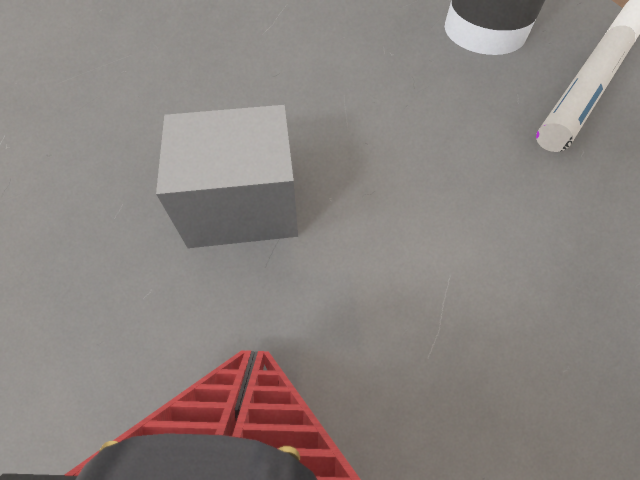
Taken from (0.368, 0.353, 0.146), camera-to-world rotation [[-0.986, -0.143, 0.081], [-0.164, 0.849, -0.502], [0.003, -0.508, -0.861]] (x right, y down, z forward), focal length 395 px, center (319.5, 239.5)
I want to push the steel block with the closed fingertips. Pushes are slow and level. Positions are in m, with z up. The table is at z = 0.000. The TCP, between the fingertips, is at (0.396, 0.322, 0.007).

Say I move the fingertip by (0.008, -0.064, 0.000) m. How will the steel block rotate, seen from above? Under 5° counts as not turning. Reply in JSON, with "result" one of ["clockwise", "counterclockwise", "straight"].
{"result": "counterclockwise"}
